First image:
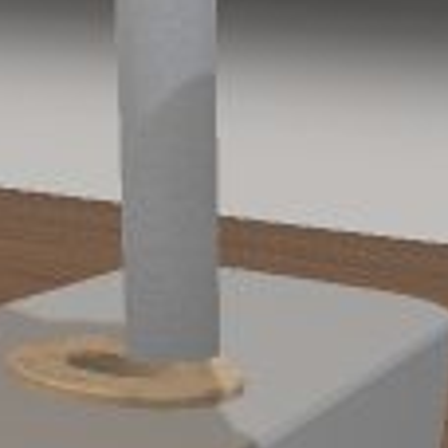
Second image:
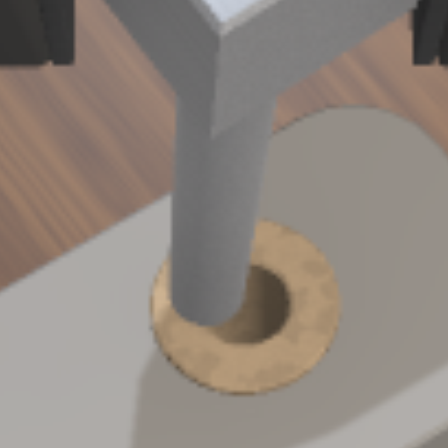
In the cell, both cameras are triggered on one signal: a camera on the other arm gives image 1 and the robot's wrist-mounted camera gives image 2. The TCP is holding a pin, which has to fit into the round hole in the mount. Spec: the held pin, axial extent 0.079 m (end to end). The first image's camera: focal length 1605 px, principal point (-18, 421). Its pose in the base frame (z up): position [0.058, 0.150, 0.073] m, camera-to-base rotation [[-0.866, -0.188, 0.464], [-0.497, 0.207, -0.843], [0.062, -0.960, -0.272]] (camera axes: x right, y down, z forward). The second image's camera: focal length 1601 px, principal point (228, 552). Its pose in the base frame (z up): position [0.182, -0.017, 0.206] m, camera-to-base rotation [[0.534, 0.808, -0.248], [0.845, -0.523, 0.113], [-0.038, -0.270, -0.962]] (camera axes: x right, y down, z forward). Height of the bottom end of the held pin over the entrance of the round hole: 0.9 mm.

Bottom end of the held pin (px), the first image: (172, 353)
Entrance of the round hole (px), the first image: (126, 362)
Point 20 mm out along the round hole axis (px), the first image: (145, 140)
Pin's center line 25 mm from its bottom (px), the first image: (166, 73)
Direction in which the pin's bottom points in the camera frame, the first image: [0.05, 0.97, 0.25]
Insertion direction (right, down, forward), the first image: [-0.06, 0.96, 0.27]
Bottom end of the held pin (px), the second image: (206, 290)
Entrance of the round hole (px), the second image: (244, 302)
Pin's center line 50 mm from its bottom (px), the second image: (229, 71)
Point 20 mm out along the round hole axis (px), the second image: (238, 219)
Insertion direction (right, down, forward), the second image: [0.04, 0.27, 0.96]
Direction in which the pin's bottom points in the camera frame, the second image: [-0.05, 0.20, 0.98]
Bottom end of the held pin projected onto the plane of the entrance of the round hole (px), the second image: (206, 293)
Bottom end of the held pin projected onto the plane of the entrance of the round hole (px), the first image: (171, 362)

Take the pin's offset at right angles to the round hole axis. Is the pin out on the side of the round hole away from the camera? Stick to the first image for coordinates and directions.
Yes

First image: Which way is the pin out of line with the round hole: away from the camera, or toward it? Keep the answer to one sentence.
It is out of line away from the camera.

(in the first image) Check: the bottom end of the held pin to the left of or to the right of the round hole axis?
Right

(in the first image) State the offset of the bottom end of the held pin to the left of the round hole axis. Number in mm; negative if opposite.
-4

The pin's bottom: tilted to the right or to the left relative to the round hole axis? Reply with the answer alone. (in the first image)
Right
